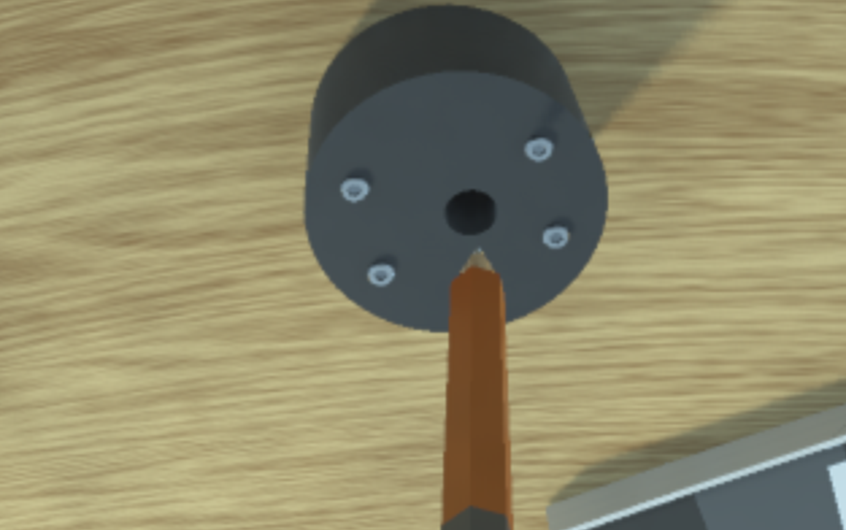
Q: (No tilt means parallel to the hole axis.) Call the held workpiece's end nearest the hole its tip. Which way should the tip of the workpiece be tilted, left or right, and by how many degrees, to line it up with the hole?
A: Left, 4 degrees
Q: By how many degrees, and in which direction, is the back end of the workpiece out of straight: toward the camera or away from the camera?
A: 5°, toward the camera
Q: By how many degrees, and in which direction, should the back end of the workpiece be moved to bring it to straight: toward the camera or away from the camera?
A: 5°, away from the camera
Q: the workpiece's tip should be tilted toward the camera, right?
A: yes
